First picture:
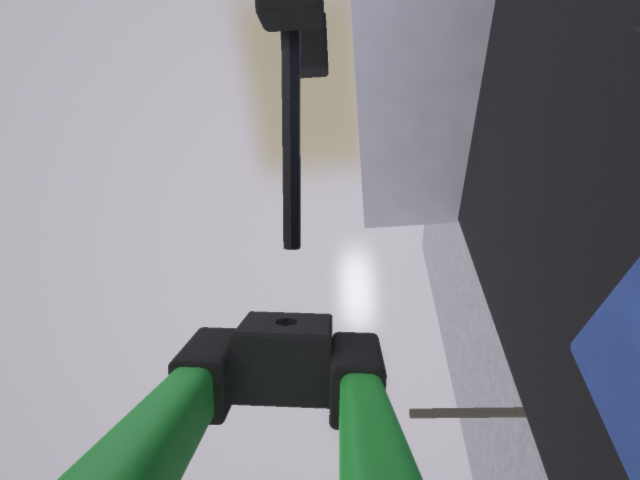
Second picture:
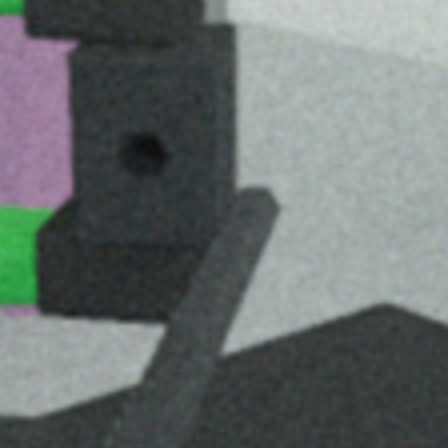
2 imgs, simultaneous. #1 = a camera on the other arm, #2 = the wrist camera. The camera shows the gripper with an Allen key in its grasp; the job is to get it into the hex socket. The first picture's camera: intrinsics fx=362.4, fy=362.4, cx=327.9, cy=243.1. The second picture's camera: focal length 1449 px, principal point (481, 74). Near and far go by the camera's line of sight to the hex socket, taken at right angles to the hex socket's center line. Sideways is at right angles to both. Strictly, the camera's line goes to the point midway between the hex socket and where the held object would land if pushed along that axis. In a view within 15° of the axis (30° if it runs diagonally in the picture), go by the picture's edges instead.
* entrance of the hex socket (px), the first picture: (286, 321)
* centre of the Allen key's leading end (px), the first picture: (292, 248)
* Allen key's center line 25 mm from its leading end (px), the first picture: (291, 150)
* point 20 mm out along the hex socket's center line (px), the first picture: (287, 234)
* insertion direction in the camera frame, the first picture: [-0.02, 0.99, 0.13]
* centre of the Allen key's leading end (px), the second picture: (256, 206)
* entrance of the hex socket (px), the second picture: (142, 155)
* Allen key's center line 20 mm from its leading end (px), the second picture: (215, 292)
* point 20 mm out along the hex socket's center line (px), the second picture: (93, 228)
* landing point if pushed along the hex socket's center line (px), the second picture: (276, 155)
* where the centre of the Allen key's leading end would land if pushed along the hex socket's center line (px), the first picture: (291, 303)

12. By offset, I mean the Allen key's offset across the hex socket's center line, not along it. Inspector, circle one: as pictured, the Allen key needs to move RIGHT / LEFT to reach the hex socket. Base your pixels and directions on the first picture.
Left

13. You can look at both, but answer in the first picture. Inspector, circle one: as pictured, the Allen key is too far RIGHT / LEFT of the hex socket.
Right

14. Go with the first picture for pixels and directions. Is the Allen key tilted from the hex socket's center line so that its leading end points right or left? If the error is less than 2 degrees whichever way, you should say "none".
none

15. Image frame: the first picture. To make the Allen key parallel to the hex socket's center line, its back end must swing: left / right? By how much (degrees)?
1 degree right

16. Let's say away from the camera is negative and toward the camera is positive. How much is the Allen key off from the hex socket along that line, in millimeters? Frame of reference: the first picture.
-13.9 mm

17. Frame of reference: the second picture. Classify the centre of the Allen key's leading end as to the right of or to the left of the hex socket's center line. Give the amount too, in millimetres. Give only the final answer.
12.1 mm right

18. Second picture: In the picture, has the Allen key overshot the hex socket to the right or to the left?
It has overshot to the right.
